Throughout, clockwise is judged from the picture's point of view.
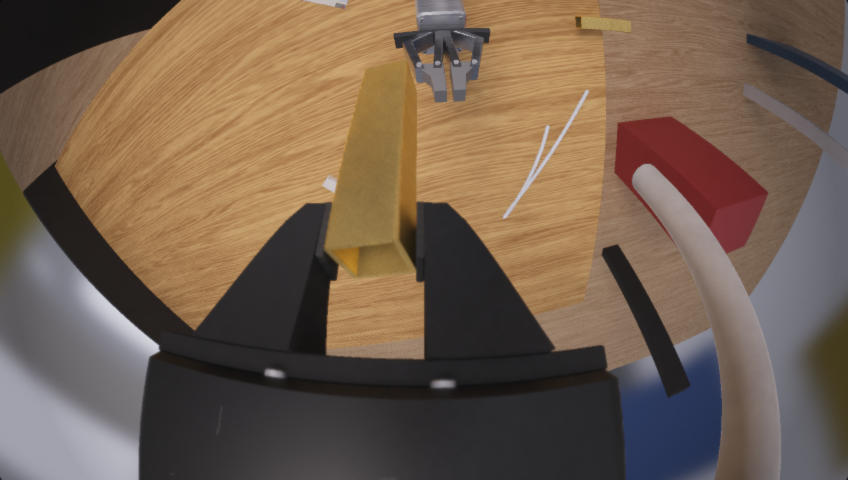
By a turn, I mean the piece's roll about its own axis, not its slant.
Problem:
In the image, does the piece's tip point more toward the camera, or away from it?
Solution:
away

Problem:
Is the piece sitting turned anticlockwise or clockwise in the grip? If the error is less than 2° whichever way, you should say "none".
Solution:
anticlockwise
